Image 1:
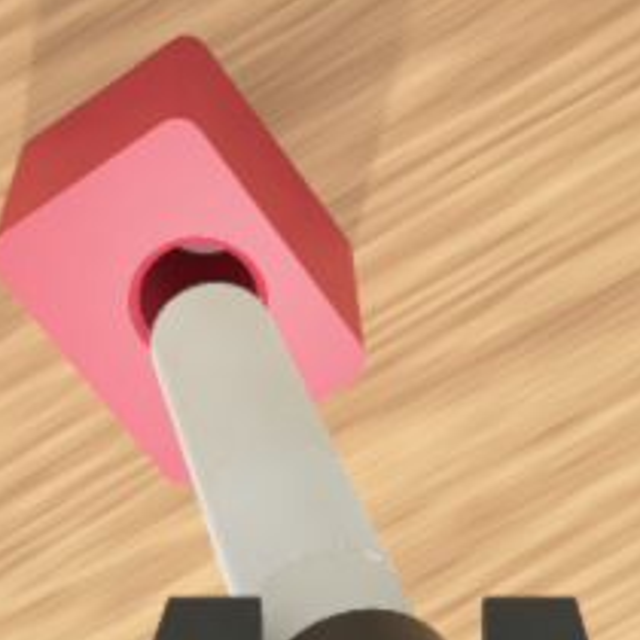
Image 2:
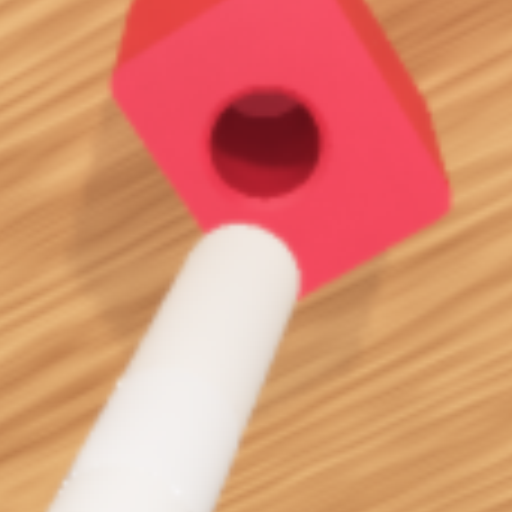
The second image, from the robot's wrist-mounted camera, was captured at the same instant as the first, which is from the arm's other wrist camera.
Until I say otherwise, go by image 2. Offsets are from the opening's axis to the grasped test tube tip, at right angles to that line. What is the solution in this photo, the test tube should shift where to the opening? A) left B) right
B

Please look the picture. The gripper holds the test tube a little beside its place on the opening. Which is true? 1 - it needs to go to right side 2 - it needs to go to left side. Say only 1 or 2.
1

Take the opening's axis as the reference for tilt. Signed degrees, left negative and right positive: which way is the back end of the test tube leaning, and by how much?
-10°

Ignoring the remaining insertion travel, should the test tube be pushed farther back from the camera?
No.

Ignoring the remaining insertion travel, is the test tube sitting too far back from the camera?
Yes.
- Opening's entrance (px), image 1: [198, 303]
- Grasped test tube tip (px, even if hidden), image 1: [212, 340]
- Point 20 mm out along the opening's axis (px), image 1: [195, 353]
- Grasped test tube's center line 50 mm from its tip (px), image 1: [276, 496]
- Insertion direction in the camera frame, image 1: [-0.07, -0.46, 0.88]
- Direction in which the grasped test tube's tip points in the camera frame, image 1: [-0.24, -0.45, 0.86]
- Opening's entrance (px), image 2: [265, 148]
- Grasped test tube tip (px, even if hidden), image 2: [243, 277]
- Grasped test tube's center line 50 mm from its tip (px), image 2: [176, 418]
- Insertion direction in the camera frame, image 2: [0.07, -0.47, 0.88]
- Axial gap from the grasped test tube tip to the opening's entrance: 0.0362 m
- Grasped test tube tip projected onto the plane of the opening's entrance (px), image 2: [244, 197]
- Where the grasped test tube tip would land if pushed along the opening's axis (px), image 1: [216, 250]
